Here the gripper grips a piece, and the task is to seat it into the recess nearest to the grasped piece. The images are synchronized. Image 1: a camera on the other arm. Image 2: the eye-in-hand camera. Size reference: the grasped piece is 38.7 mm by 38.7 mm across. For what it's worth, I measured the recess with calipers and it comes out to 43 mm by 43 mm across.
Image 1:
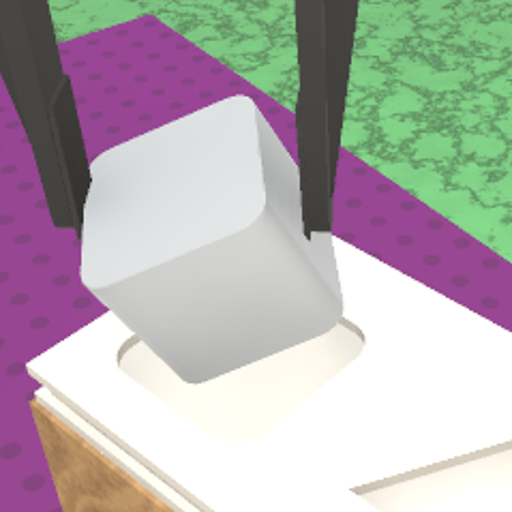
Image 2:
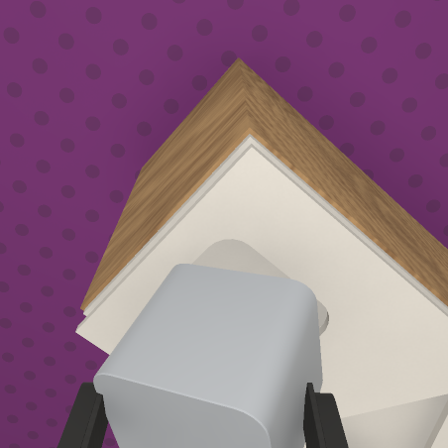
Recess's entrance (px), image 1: (242, 347)
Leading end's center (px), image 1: (256, 289)
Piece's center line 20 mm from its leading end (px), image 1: (210, 235)
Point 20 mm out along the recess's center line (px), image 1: (234, 279)
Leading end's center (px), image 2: (246, 327)
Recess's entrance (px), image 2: (233, 323)
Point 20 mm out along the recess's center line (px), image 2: (234, 372)
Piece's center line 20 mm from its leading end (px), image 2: (217, 389)
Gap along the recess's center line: 11 mm
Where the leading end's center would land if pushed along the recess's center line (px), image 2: (245, 303)
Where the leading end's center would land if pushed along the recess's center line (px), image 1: (259, 326)

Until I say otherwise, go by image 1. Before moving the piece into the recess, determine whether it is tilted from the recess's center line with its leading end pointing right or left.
Right

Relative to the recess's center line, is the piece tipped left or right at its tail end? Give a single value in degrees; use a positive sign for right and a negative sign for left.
-23

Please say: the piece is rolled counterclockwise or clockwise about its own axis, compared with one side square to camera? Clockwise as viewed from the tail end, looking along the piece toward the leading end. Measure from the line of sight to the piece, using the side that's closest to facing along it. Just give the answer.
Clockwise

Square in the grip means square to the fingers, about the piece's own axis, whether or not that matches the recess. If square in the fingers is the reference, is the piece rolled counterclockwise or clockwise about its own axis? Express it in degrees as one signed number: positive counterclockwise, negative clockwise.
12

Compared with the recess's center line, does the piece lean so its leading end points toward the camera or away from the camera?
Away

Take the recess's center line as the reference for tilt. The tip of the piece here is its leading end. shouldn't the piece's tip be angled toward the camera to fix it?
yes

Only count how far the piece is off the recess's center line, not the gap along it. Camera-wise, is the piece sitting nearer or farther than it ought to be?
farther

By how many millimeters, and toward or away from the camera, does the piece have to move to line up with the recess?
6 mm toward the camera.
